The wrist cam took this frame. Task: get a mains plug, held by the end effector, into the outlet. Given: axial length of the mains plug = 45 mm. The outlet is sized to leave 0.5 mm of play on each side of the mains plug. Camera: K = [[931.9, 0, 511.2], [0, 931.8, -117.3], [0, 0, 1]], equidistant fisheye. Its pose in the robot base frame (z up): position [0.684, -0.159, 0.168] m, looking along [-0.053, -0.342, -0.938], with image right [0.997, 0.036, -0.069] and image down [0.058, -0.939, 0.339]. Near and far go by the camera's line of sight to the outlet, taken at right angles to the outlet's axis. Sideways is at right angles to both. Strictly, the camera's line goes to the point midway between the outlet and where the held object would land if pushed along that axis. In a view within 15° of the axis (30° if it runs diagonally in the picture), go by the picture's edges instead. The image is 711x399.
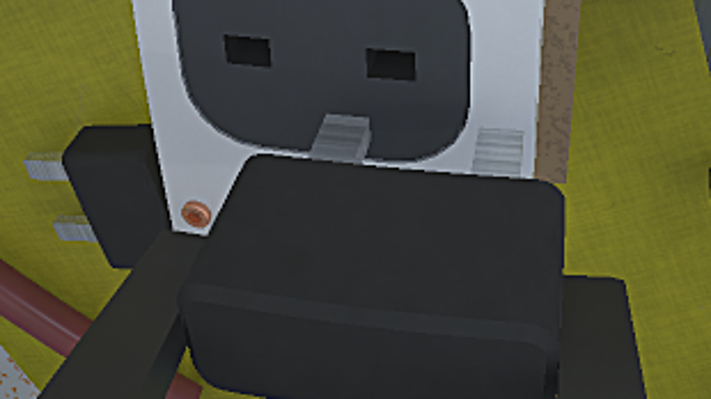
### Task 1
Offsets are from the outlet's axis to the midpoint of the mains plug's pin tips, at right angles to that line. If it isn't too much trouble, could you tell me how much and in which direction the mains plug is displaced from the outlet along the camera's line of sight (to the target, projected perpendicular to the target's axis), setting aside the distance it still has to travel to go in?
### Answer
1.3 mm away from the camera
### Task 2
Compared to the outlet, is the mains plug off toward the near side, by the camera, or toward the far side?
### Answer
Toward the far side, 1.3 mm.
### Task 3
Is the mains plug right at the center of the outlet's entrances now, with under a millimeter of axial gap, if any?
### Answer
No
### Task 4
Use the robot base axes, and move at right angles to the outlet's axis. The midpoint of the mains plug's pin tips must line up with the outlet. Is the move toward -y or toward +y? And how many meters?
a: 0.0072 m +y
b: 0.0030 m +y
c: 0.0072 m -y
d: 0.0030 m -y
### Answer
a
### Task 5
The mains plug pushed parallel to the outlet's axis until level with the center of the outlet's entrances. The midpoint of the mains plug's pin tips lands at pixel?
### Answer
[430, 109]
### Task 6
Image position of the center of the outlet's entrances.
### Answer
[317, 58]
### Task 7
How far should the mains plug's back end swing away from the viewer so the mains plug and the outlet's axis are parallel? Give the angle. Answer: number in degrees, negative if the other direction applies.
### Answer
0
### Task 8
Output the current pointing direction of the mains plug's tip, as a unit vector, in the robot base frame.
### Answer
[0.00, 0.00, -1.00]
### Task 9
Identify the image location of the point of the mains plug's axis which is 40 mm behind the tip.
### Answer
[370, 337]
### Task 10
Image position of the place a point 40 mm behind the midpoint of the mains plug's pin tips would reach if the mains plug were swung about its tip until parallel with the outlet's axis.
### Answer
[370, 337]
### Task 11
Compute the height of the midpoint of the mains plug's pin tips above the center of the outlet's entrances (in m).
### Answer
0.0061 m
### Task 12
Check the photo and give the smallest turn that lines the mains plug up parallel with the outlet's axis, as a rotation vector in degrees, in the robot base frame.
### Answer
[0, 0, 0]
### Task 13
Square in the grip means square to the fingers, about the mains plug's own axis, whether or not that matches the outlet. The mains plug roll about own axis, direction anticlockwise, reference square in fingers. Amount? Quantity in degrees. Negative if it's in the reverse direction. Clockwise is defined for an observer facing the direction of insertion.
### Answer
0
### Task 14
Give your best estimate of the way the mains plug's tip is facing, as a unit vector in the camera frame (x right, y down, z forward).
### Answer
[0.07, -0.34, 0.94]
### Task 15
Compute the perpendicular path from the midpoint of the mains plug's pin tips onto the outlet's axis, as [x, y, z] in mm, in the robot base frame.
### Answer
[-16.8, 7.2, 0.0]
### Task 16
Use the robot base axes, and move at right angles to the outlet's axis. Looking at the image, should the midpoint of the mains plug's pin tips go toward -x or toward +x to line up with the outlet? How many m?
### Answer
-x, 0.0168 m
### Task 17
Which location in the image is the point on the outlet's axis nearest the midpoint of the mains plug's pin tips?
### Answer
[307, 79]
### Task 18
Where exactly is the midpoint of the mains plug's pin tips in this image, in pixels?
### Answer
[424, 132]
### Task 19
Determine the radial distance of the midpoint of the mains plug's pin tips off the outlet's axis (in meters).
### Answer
0.0183 m
